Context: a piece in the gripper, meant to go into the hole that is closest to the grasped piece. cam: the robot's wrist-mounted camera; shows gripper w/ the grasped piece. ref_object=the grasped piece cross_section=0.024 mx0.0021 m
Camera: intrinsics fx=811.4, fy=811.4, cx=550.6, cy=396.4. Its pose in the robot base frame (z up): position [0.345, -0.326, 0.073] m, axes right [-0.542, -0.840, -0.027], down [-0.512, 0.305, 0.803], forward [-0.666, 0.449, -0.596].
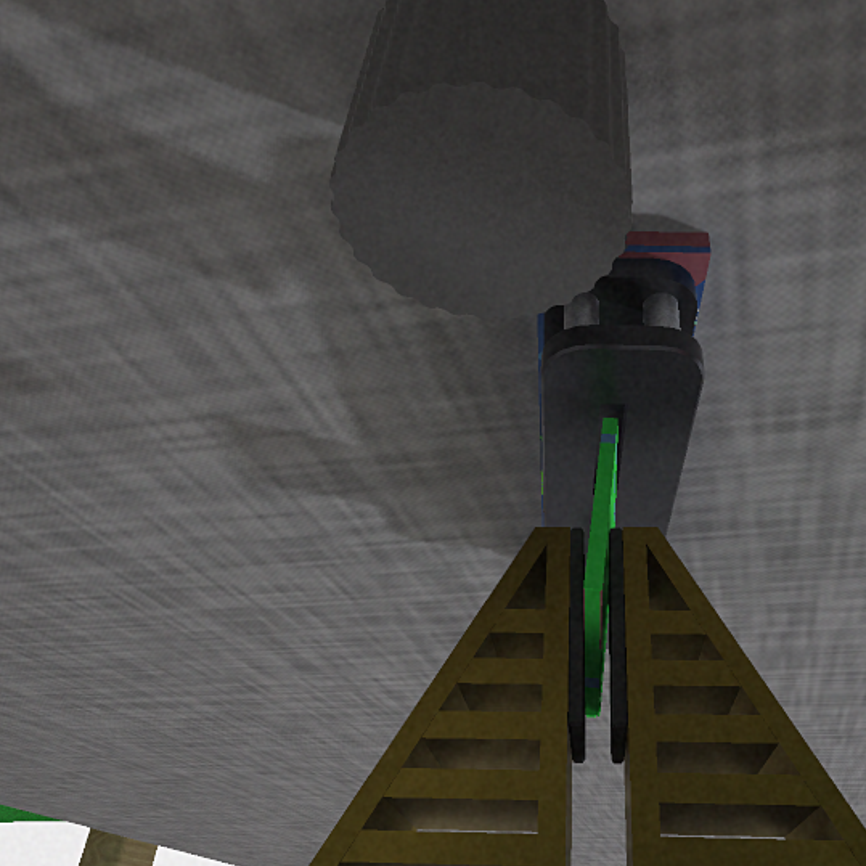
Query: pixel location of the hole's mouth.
[609, 453]
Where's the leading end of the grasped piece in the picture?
[609, 480]
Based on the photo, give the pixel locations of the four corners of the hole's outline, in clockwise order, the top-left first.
[599, 403], [628, 404], [616, 495], [592, 494]
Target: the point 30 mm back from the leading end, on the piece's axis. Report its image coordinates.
[593, 643]
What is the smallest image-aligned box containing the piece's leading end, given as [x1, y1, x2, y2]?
[601, 416, 618, 537]
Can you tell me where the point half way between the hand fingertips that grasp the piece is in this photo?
[596, 557]
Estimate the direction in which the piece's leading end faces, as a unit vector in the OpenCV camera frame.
[0.12, -0.58, 0.81]
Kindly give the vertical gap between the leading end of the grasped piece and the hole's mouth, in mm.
5.0 mm
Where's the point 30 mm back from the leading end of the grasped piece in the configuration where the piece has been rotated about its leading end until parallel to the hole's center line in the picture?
[613, 681]
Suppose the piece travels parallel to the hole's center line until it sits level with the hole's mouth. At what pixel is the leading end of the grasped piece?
[608, 452]
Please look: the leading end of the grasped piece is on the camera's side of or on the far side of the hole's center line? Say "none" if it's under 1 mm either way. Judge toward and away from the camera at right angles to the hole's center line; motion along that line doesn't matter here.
none
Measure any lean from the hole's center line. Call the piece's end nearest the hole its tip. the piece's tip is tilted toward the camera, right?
no
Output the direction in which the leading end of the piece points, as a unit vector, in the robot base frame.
[-0.31, 0.08, -0.95]
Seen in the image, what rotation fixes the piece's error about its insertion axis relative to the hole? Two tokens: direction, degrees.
clockwise 3
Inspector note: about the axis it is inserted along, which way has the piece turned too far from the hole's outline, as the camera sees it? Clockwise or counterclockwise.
counterclockwise
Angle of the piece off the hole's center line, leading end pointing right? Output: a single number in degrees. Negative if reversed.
4
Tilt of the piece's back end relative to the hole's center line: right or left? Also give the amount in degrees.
left, 4°
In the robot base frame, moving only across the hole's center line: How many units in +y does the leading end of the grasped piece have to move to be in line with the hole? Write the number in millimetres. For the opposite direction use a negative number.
0.1
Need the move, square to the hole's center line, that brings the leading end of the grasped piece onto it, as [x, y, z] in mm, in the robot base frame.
[-0.2, 0.1, 0.0]
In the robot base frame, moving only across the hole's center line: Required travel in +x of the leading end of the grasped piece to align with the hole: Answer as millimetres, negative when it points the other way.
-0.2
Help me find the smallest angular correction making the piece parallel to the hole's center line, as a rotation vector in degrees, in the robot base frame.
[-5, -18, 0]
